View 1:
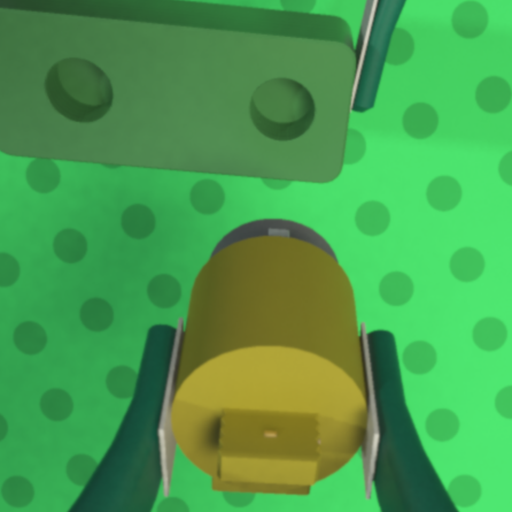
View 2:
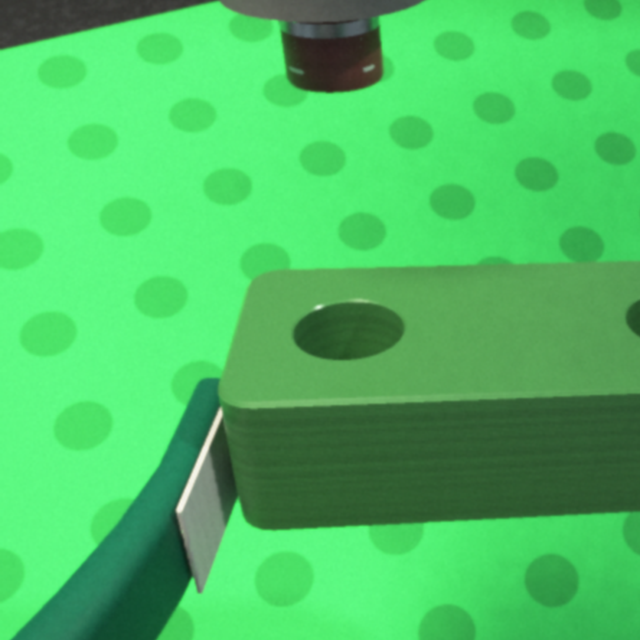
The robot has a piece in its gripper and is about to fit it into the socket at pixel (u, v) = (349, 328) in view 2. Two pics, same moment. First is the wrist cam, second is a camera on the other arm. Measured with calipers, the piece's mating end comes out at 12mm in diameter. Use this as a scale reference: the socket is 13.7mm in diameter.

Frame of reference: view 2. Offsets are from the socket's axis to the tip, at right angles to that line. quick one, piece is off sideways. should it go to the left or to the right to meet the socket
to the left

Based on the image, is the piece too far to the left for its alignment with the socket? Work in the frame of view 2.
No

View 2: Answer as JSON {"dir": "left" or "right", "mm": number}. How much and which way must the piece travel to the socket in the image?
{"dir": "left", "mm": 1}

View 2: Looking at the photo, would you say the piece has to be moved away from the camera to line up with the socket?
No
